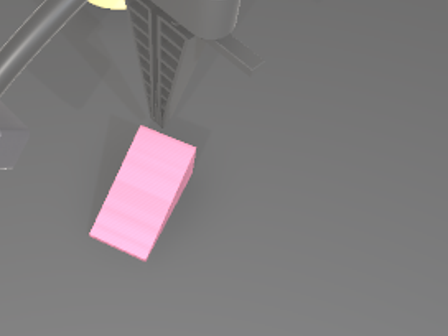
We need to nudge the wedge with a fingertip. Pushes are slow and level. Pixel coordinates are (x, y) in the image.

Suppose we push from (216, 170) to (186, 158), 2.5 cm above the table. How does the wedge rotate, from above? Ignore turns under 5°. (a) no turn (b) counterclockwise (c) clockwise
b
